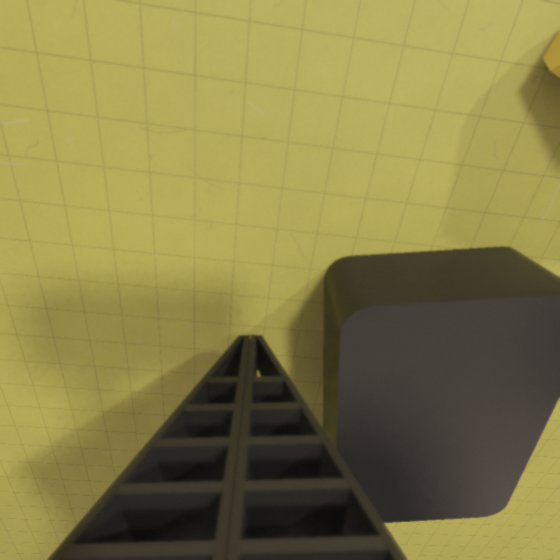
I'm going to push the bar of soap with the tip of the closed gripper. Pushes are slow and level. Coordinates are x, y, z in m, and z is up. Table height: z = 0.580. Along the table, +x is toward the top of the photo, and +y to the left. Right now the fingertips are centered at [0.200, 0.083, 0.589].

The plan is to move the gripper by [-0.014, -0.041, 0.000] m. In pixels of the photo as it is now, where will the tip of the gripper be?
[381, 385]

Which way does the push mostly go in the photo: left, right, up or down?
right

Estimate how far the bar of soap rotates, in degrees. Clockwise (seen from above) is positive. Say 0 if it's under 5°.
0

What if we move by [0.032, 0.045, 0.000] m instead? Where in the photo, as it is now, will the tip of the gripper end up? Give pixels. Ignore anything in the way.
[64, 253]

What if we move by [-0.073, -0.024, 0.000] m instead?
[318, 491]
